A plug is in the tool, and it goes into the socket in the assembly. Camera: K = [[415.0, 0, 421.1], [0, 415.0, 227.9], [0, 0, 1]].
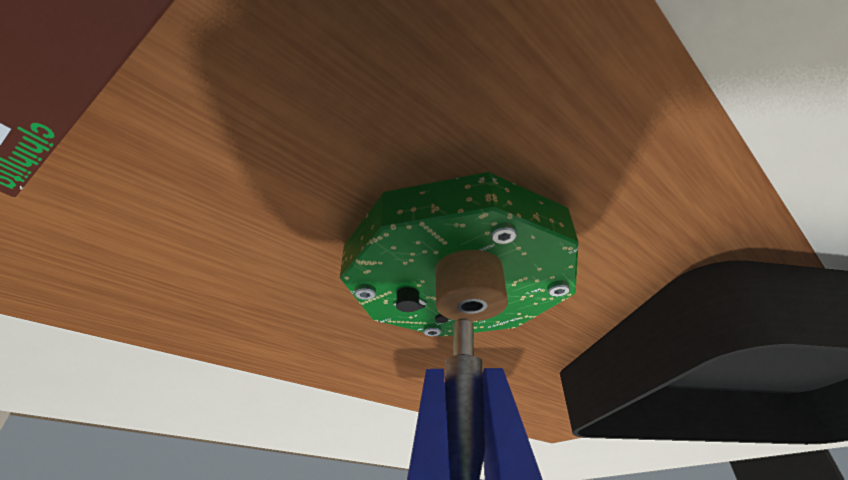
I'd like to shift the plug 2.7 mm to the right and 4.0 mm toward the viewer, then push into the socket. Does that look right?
Not yet. Swing the plug's back end 4 degrees to the right and 4 degrees toward the viewer, pivoting on its tip. Then make that move, and push it straight in.
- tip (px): (463, 320)
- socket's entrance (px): (472, 306)
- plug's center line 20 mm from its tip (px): (464, 396)
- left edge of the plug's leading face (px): (456, 320)
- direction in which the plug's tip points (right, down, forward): [0.05, -0.83, 0.56]
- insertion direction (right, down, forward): [-0.01, -0.78, 0.62]
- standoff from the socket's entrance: 2.3 mm
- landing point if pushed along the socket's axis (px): (463, 313)
